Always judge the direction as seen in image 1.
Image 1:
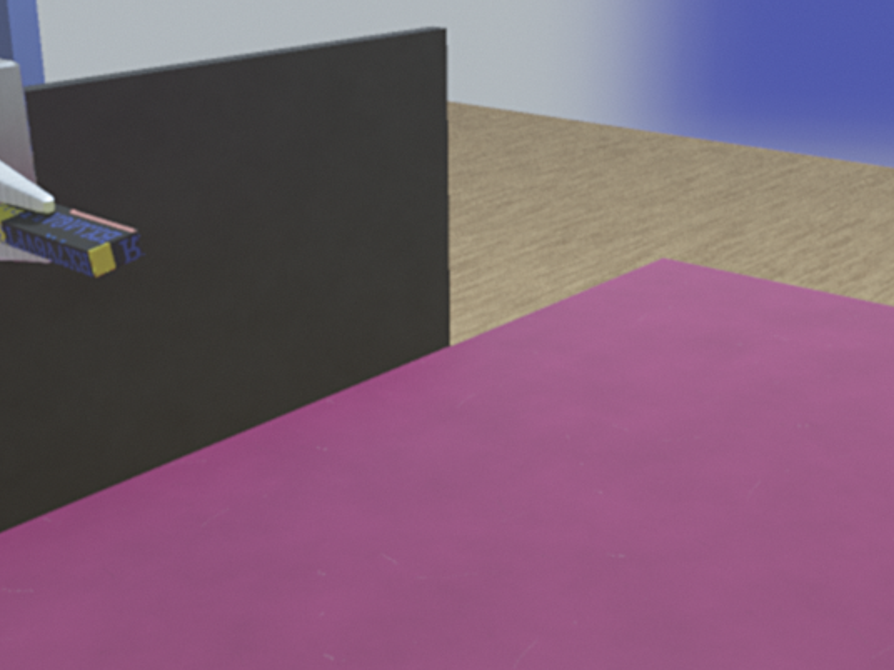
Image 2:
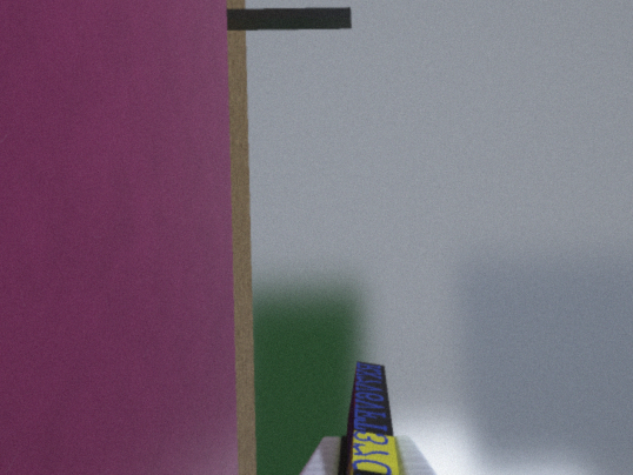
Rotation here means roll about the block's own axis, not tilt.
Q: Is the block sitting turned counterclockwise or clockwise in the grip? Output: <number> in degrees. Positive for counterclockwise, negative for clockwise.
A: +10
